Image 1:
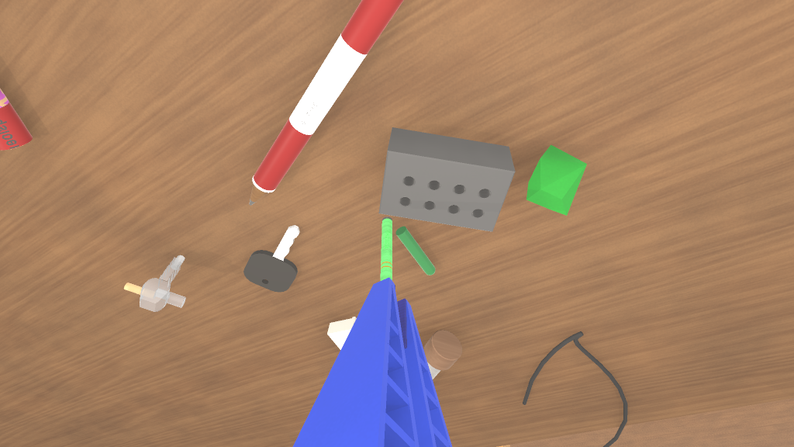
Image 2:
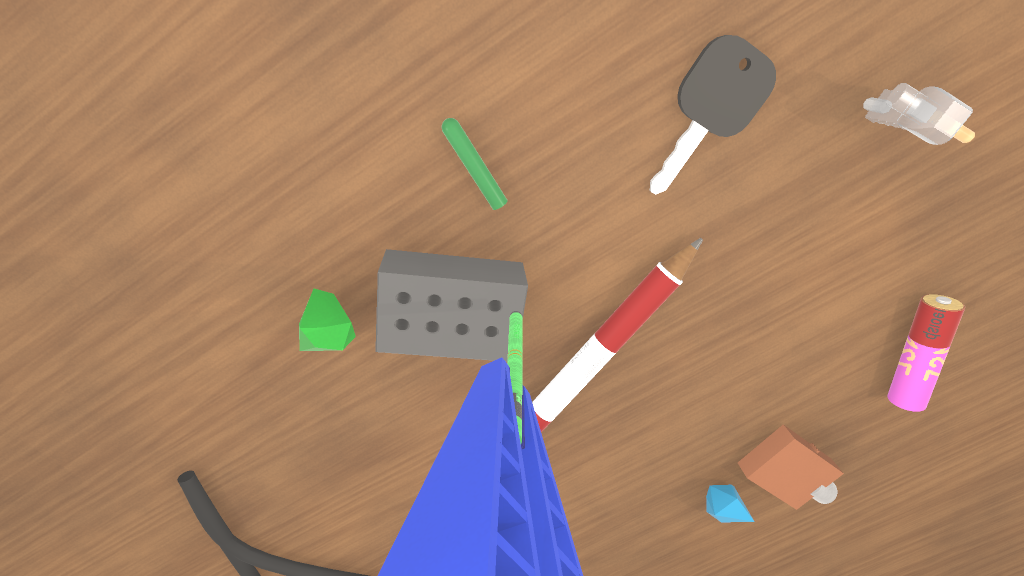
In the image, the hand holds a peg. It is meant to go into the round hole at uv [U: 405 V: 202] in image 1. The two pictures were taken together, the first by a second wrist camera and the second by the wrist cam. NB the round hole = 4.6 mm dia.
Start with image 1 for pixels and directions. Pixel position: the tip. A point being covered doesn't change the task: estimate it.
[387, 220]

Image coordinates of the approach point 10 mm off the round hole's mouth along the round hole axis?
[403, 216]

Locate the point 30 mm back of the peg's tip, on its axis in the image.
[386, 277]

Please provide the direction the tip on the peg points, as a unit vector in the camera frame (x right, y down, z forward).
[-0.01, -0.67, 0.75]

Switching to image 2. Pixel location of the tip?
[516, 316]

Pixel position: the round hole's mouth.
[495, 306]

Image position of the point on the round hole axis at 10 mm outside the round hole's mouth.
[496, 320]

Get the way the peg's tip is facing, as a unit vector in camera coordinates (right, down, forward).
[0.02, -0.40, 0.91]

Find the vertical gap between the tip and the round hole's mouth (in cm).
1.1 cm

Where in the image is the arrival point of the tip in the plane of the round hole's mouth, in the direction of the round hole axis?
[513, 301]

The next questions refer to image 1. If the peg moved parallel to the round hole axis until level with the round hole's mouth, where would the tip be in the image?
[390, 204]

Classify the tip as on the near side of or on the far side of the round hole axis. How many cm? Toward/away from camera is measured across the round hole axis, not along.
Far side, 0.2 cm

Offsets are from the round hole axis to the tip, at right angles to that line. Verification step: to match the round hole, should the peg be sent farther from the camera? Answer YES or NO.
NO

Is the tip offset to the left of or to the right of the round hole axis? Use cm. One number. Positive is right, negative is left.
-0.6

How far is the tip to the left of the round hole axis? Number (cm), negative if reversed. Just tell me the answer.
+0.6

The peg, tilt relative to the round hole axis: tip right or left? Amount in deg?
Left, 6°

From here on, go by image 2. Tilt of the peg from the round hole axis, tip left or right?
Right

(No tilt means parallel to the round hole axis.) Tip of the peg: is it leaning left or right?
Right.
